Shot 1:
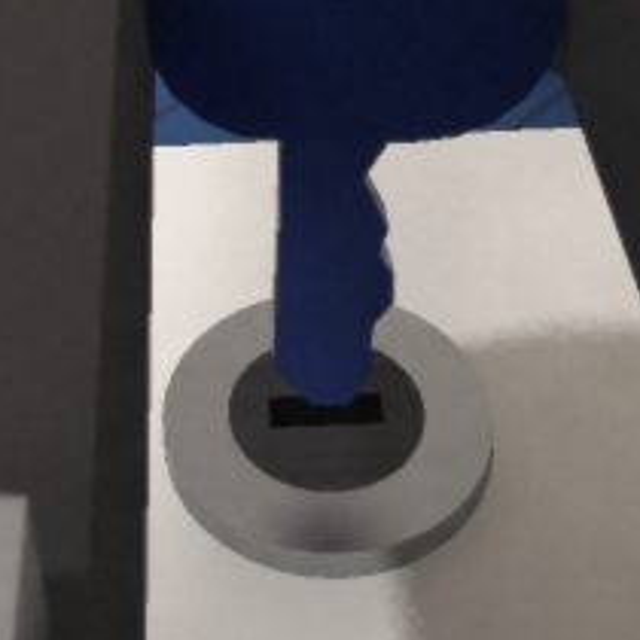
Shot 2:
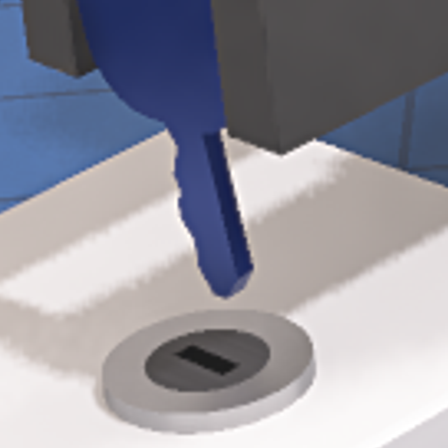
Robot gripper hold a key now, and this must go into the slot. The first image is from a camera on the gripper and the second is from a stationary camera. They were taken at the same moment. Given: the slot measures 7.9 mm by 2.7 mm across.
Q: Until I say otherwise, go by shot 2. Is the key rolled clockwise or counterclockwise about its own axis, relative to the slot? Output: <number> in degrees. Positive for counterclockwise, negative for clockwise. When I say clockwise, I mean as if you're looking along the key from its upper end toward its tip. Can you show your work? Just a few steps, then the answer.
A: Across its tip, its midline runs from (220, 297) to (236, 286)
Matched to the slot, that would run from (220, 297) to (236, 286)
So it's rolled about 0°
Final answer: 0

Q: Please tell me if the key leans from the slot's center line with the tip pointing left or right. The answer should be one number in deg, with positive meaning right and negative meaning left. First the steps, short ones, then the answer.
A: Tip at (228, 291)
30 mm back along its center line: (166, 39)
If it were straight, that would be at (191, 36)
The difference has a component of 24.8 px left
At about 9.6 px/mm, that's 24.8 / 9.6 = 2.6 mm
Its upper end leans asin(2.6 / 30) = 5° that way, so its tip points right
Final answer: 5

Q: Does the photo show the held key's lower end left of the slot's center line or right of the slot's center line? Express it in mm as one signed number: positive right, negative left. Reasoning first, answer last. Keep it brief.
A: Tip at (228, 291), slot at (207, 360)
Gap along the axis ≈ 6.4 mm
Pushed straight in, it lands at (236, 344)
Its miss has a component of 31.0 px right
Scale that way ≈ 9.38 px/mm
Offset = 31.0 / 9.38 = 3.3 mm
Final answer: 3.3

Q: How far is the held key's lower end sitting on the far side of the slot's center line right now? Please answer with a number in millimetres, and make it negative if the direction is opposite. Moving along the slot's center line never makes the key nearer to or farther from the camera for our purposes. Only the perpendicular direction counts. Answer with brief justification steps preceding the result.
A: Shot 2: tip at (228, 291), slot at (207, 360)
Shot 1: tip at (329, 392), slot at (325, 410)
Let g be the gap along the axis, d the offset away from shot 2's camera, and s the offset to the right in shot 2
s ≈ 3.3 mm
In shot 2 it looks 6.8 mm out along the axis: 0.88 g + 0.47 d = 6.8
In shot 1 it looks 0.2 mm across the axis (right is positive): 0.83 d - 0.56 s = 0.2
Solving: g = 6.4 mm, d = 2.5 mm
Final answer: 2.5

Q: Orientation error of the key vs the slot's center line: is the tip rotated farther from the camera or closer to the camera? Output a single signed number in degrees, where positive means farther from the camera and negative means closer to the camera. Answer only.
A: -1
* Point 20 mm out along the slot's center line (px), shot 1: (321, 186)
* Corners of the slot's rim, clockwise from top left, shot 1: (267, 397), (380, 393), (385, 424), (269, 428)
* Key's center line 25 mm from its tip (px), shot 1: (347, 65)
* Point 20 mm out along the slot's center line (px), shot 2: (182, 192)
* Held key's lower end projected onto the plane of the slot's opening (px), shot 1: (330, 459)

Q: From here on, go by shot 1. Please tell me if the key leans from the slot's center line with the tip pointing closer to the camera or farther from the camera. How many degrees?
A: Closer, 4°

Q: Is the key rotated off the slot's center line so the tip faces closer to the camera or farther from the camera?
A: Closer
